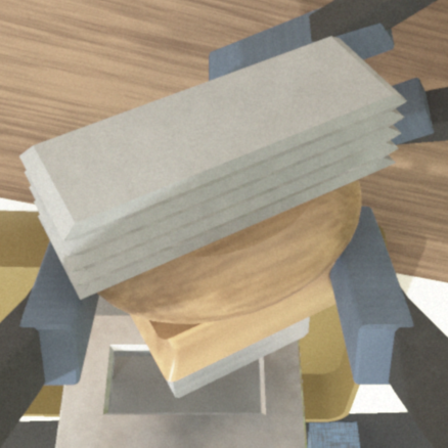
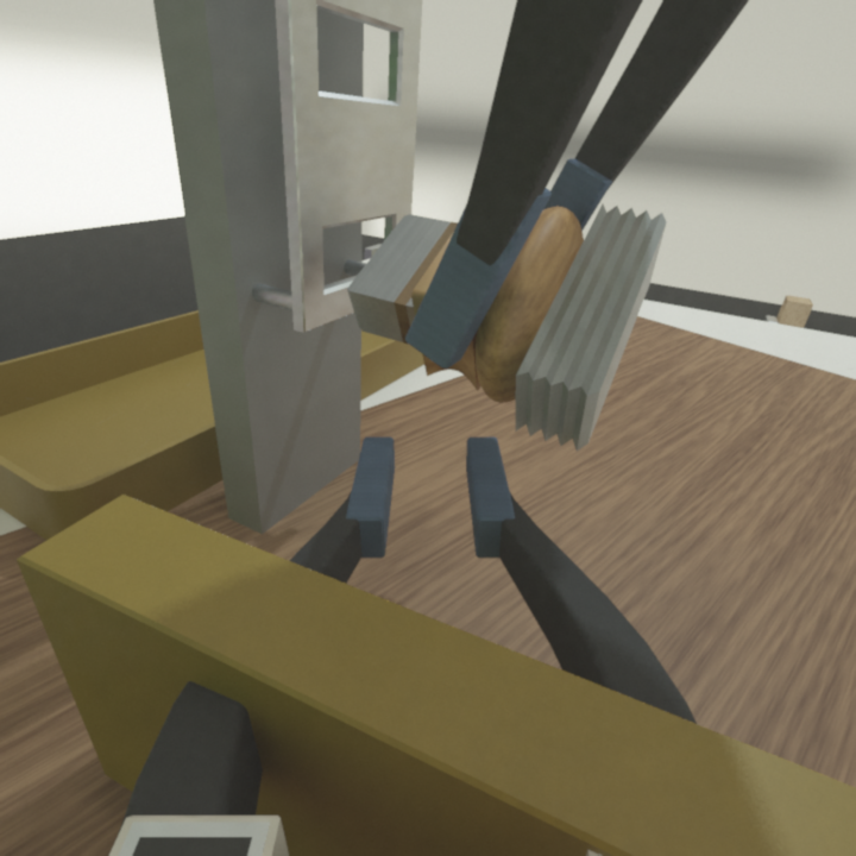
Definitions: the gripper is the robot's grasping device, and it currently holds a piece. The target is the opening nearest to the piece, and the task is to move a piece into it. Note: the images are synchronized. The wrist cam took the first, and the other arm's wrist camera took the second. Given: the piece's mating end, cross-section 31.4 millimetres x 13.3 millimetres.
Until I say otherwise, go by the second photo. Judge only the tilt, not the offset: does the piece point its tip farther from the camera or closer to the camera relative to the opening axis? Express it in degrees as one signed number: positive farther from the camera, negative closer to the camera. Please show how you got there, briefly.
If it were straight, the piece would be seen about 58° from end-on
It's seen about 61° from end-on
Its rear end leans 61 - 58 = 3° farther from the camera, so its tip points closer to the camera
Answer: -3
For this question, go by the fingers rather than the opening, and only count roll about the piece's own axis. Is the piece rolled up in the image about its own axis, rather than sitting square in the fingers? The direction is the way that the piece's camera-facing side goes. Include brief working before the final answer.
Across its tip, its midline runs from [376, 250] to [386, 289]
Square in the fingers, that would run from [382, 245] to [380, 294]
So it's rolled about 28° down in the image
Answer: no
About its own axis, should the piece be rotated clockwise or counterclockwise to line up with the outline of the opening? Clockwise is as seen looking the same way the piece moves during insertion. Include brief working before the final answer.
Across its tip, its midline runs from [376, 250] to [386, 289]
Matched to the opening, that would run from [382, 245] to [380, 294]
So it's rolled about 28° counterclockwise
Answer: clockwise
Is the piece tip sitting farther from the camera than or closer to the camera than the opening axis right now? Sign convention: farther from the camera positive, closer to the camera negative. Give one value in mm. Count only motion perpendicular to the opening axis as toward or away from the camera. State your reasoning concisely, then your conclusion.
The second photo: tip at [381, 270], opening at [362, 251]
The first photo: tip at [228, 343], opening at [185, 378]
Let g be the gap along the axis, d the offset away from the second photo's camera, and s the offset downward in the second photo
s ≈ 4.0 mm
In the second photo it looks 5.5 mm out along the axis: 0.83 g + 0.56 d - 0.01 s = 5.5
In the first photo it looks 9.6 mm across the axis (right is positive): -0.94 d + 0.33 s = 9.6
Solving: g = 12.6 mm, d = -8.8 mm
Answer: -8.8
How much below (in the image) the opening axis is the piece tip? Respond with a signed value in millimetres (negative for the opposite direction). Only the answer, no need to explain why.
4.0
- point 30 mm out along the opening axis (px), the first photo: [180, 304]
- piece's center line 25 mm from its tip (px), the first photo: [224, 272]
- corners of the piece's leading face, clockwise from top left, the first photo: [152, 350], [273, 294], [303, 336], [178, 397]
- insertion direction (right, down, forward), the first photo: [0.00, 0.65, 0.76]
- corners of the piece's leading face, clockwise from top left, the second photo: [403, 216], [411, 255], [358, 326], [346, 288]
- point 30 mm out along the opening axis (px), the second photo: [457, 270]
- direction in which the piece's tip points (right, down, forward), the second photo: [-0.89, -0.30, 0.34]
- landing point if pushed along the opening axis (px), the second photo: [342, 262]
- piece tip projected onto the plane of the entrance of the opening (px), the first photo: [227, 372]
